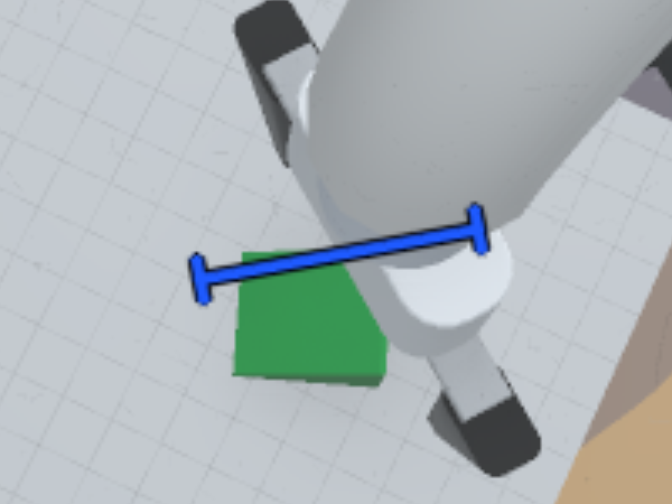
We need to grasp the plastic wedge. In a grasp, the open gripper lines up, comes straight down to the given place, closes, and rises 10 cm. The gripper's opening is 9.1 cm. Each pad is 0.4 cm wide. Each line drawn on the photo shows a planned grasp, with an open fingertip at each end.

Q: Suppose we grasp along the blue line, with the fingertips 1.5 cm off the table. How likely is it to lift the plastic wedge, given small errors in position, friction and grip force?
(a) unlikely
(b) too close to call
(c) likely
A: a
